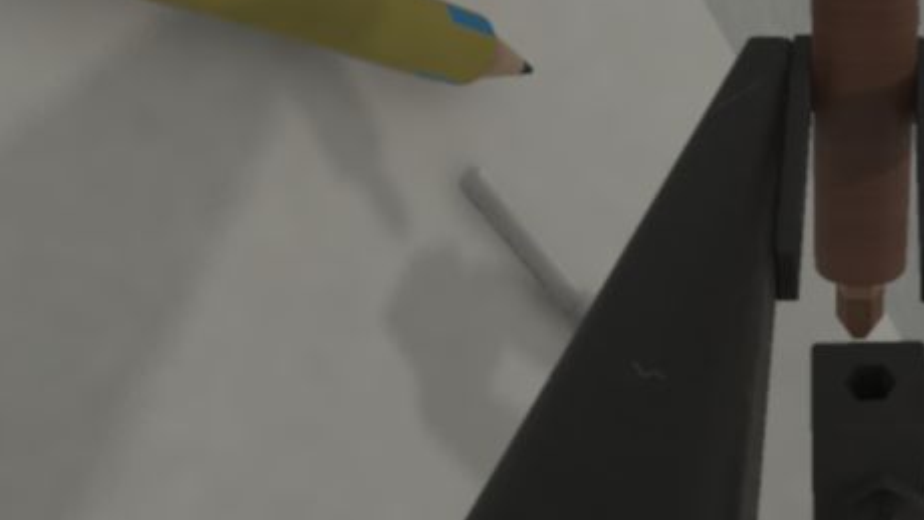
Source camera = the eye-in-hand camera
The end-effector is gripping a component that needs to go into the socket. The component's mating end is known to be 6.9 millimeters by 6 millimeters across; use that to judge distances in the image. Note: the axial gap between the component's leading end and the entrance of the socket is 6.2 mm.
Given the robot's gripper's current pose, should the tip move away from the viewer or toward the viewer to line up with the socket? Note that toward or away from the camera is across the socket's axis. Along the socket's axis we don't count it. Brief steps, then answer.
Tip at [859, 331], socket at [870, 381]
Gap along the axis ≈ 6.2 mm
Pushed straight in, it lands at [858, 360]
Its miss has a component of 21.0 px away from the viewer
Scale that way ≈ 5.29 px/mm
Offset = 21.0 / 5.29 = 4.0 mm
Answer: Toward

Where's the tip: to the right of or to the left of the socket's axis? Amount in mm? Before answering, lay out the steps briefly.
Tip at [859, 331], socket at [870, 381]
Gap along the axis ≈ 6.2 mm
Pushed straight in, it lands at [858, 360]
Its miss has a component of 12.4 px to the left
Scale that way ≈ 6.84 px/mm
Offset = 12.4 / 6.84 = 1.8 mm
Answer: Left, 1.8 mm

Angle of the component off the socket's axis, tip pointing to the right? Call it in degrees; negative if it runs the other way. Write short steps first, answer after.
Tip at [859, 331]
50 mm back along its center line: [864, 48]
If it were straight, that would be at [864, 48]
The difference has a component of 0.0 px to the right
At about 8.27 px/mm, that's 0.0 / 8.27 = 0.0 mm
Its rear end leans asin(0.0 / 50) = 0° that way
Answer: 0

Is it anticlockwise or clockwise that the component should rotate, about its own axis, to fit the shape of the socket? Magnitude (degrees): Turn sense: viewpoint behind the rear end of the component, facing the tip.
Anticlockwise, 3°

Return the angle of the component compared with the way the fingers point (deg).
90°

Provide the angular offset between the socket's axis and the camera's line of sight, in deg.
40°
